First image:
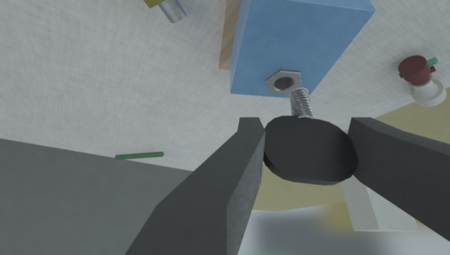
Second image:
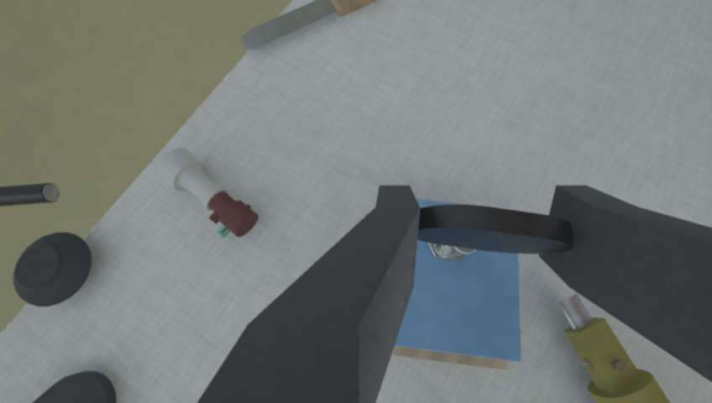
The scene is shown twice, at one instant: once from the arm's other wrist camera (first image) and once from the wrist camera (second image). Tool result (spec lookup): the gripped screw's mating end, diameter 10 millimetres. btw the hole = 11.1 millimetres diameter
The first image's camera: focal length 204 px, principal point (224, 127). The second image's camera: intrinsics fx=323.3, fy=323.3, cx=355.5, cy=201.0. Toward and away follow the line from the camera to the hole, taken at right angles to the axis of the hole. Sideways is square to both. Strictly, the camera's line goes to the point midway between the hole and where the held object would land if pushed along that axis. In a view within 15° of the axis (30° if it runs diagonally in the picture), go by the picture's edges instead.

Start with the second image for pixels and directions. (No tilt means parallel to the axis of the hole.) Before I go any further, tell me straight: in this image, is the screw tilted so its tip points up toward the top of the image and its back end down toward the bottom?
Yes
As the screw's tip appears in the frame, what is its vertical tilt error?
Tip tilted up
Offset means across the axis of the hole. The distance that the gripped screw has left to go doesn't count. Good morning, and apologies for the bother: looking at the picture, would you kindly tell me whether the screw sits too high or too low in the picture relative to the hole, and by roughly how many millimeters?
Too low, by 6 mm
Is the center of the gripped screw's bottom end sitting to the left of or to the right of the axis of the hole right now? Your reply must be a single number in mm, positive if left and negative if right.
5
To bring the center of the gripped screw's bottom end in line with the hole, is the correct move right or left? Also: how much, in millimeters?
Right, 5 mm
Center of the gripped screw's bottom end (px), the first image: (298, 93)
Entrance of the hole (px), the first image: (283, 84)
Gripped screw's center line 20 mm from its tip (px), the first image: (303, 125)
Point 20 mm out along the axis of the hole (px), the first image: (288, 113)
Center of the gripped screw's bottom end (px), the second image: (446, 245)
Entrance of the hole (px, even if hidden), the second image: (449, 235)
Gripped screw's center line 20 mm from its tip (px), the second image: (467, 237)
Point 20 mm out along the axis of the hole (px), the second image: (465, 224)
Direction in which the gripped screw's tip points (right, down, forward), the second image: [-0.08, 0.25, 0.97]
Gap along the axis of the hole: 11 mm
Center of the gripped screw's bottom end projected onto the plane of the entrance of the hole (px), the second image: (438, 249)
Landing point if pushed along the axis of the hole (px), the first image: (295, 77)
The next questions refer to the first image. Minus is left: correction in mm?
-7 mm
